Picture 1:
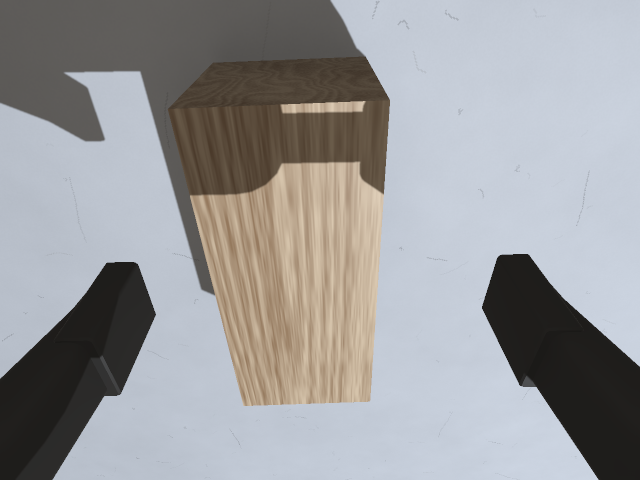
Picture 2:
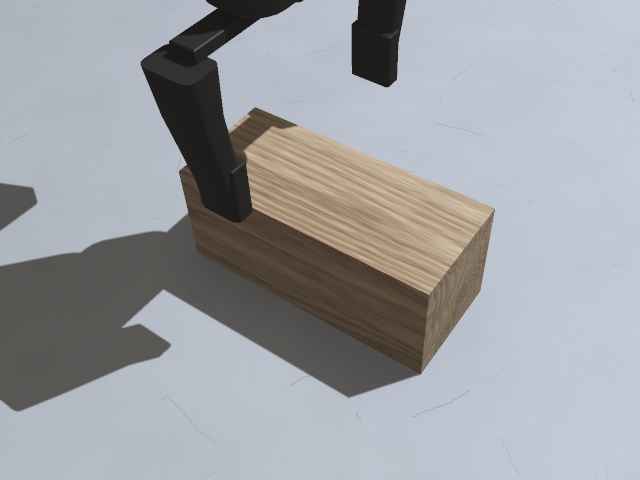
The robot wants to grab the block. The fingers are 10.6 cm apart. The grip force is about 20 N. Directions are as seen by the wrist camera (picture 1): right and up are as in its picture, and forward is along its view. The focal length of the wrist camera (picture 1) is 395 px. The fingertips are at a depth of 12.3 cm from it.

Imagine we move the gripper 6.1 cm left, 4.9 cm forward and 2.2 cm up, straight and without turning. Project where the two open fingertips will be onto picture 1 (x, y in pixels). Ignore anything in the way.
(56, 224) and (300, 219)

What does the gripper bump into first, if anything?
The block
